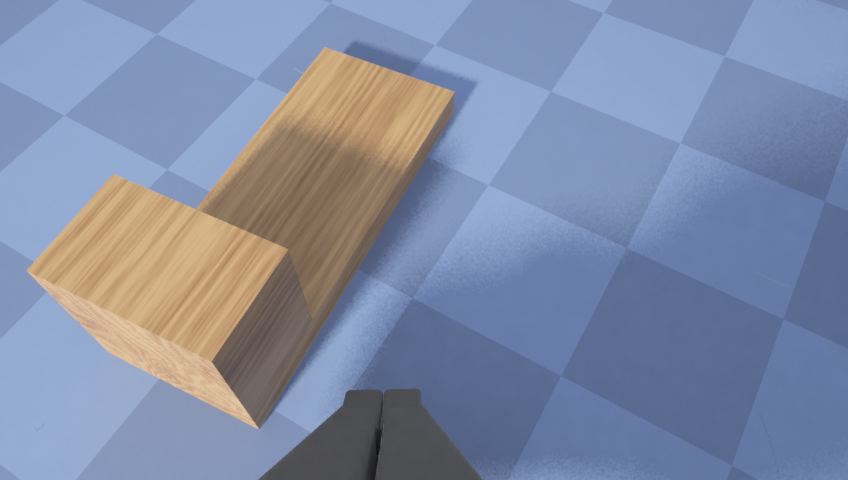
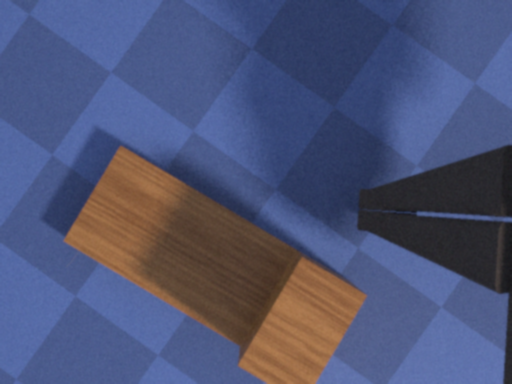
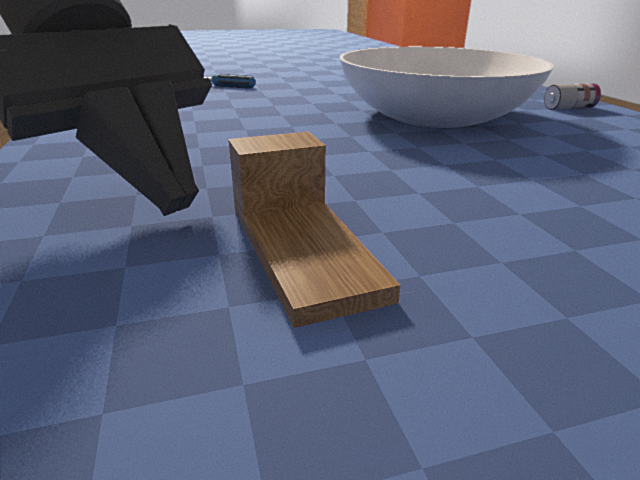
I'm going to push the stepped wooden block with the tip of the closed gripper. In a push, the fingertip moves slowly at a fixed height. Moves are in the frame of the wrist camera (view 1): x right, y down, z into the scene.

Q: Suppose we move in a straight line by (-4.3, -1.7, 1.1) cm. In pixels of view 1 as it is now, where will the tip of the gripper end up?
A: (204, 344)

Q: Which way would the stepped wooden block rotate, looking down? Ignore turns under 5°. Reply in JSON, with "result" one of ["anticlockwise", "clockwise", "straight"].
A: {"result": "clockwise"}

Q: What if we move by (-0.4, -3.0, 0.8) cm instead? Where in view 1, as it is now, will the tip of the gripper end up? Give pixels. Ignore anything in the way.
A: (368, 290)

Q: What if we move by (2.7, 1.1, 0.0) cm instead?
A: (508, 476)

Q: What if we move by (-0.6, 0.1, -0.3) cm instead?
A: (357, 434)

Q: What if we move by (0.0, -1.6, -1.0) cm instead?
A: (382, 366)
